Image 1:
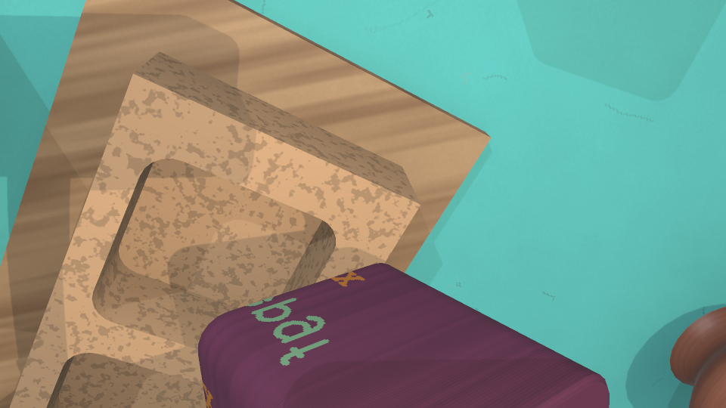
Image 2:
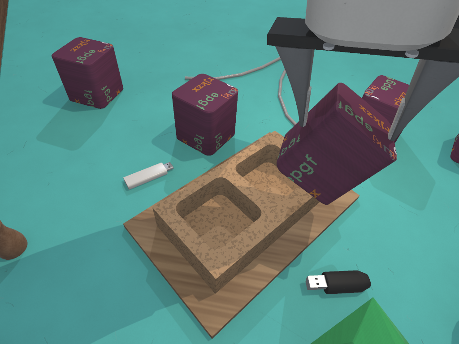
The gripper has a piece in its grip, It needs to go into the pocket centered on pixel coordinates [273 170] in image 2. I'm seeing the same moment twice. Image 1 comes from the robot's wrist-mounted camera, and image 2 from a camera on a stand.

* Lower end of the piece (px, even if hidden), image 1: (313, 381)
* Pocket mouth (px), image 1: (214, 271)
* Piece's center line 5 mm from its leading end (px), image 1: (325, 393)
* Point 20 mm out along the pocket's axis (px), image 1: (202, 324)
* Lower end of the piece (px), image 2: (305, 167)
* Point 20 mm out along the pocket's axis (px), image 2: (277, 152)
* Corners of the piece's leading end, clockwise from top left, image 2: (286, 132), (330, 167), (327, 207), (275, 168)
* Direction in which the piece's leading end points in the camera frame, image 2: [-0.53, 0.55, 0.65]
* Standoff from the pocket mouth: 25 mm
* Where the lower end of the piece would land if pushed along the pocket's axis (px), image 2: (297, 190)
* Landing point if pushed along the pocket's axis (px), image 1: (309, 308)
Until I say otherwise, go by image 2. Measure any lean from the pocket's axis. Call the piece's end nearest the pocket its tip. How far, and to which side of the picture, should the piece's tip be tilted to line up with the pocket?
28° to the right
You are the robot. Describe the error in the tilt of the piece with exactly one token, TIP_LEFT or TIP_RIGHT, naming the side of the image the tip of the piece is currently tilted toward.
TIP_LEFT
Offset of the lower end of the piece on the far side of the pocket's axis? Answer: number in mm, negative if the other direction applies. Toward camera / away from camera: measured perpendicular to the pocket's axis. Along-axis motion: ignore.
-13
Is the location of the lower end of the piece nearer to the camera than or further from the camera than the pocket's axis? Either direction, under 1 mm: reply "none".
Nearer
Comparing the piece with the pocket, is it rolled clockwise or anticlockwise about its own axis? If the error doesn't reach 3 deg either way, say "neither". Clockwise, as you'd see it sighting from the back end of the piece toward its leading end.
Anticlockwise
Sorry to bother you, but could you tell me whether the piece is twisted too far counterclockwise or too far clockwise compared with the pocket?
Counterclockwise
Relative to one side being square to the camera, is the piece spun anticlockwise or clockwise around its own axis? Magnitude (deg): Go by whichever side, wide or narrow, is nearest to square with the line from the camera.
Anticlockwise, 23 deg
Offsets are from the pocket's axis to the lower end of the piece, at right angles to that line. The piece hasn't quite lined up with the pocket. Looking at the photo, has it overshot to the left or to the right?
It has overshot to the right.
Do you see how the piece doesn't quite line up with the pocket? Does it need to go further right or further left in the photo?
It needs to go further left.
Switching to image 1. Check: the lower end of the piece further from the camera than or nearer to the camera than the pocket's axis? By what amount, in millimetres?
Further, 9 mm
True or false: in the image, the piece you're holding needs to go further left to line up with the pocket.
True
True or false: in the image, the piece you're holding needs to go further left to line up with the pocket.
True
